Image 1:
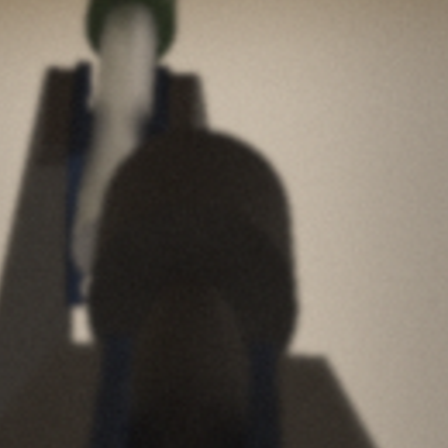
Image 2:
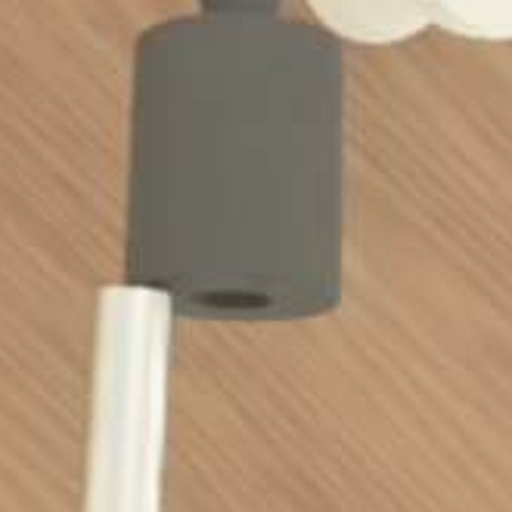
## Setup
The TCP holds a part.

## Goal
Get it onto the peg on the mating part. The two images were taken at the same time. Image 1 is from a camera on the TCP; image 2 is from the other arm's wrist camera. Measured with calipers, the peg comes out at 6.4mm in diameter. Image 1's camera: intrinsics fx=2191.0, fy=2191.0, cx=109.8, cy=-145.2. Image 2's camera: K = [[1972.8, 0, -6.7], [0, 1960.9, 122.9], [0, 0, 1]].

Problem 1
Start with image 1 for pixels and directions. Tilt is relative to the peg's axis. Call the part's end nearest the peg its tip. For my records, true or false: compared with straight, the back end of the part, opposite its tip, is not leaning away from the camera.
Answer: True

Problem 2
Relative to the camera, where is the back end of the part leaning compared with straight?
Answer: Toward the camera

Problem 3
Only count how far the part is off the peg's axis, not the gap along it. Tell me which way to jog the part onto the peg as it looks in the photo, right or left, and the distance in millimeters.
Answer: Left, 7.7 millimeters

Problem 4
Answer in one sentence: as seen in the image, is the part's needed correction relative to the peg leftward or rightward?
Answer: Its needed correction is leftward.

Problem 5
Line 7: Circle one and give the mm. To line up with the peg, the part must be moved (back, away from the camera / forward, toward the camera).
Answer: Back, away from the camera, 3.7 mm
